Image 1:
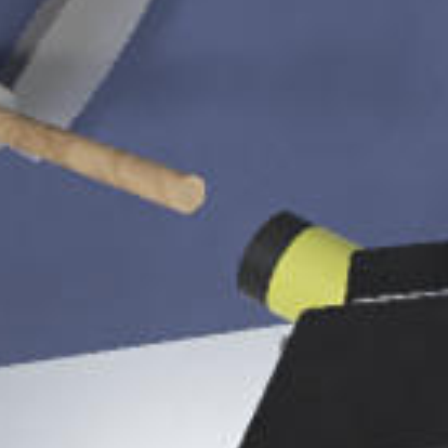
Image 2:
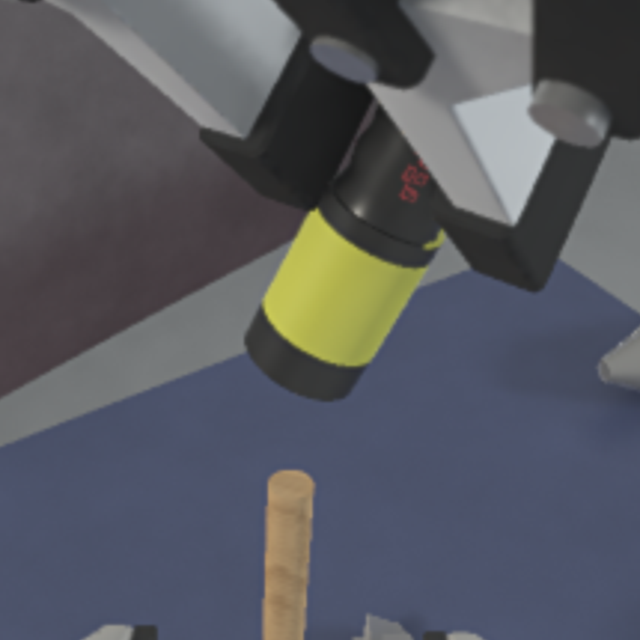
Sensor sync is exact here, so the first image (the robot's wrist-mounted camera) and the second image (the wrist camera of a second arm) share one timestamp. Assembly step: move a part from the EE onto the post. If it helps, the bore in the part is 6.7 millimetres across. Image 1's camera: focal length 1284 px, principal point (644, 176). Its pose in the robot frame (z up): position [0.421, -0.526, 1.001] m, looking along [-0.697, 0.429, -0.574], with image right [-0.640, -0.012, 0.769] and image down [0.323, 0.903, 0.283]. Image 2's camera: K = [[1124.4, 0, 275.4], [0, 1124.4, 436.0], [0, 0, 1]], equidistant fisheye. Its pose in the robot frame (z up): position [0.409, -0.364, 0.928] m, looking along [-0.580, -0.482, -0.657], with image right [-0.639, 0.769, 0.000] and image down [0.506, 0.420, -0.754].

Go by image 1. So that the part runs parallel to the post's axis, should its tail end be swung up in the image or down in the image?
Up
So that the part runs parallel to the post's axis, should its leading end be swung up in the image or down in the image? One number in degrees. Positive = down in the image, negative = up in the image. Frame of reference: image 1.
+6
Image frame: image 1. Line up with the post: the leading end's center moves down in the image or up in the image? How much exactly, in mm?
4.3 mm up
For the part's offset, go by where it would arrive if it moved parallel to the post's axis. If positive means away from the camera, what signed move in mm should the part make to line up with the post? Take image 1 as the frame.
+0.8 mm
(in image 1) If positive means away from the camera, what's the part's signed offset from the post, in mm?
-0.8 mm
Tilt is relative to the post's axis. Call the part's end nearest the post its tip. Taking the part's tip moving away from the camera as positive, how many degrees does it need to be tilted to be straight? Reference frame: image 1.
22°
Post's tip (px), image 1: (189, 194)
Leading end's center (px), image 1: (265, 253)
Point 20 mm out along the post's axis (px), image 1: (270, 224)
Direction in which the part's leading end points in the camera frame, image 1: [-0.89, -0.42, 0.18]
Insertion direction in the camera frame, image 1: [-0.82, -0.23, 0.53]
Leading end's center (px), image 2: (298, 361)
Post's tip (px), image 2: (290, 484)
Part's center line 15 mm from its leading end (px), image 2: (355, 262)
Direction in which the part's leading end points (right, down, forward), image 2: [-0.42, 0.72, 0.56]
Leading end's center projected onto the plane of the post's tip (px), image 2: (291, 505)
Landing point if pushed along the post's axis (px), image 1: (174, 217)
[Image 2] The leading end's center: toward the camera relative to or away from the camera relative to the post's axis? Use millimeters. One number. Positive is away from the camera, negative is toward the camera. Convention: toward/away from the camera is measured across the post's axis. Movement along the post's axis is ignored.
-4.4
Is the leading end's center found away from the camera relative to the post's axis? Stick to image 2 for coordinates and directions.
No
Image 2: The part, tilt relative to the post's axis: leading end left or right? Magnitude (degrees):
23° left
